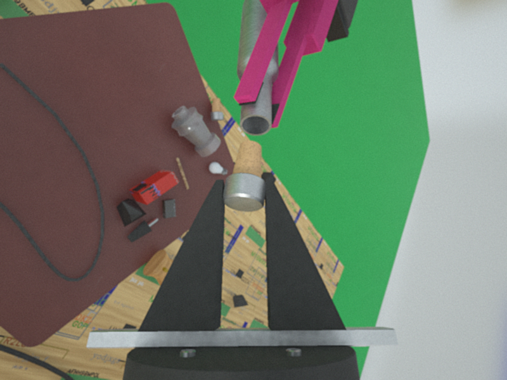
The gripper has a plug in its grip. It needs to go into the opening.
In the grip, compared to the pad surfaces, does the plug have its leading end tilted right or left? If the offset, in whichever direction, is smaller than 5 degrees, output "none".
Right

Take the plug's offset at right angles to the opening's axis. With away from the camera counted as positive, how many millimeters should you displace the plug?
-3 mm

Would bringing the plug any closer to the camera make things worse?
No

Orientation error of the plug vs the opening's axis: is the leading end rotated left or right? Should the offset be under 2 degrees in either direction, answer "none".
Right

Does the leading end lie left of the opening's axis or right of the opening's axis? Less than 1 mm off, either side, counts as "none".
Left

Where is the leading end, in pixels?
(250, 147)

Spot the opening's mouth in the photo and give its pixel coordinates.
(255, 125)

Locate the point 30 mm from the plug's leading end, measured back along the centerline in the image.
(244, 195)

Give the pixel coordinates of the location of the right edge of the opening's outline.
(269, 126)

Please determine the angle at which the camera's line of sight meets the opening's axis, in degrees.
50 degrees

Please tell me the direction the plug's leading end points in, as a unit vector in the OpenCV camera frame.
[0.10, -0.89, 0.44]

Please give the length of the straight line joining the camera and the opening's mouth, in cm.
14.6 cm

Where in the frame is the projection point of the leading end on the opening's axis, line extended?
(255, 144)

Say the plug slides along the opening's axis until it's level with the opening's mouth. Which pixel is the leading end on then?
(251, 129)
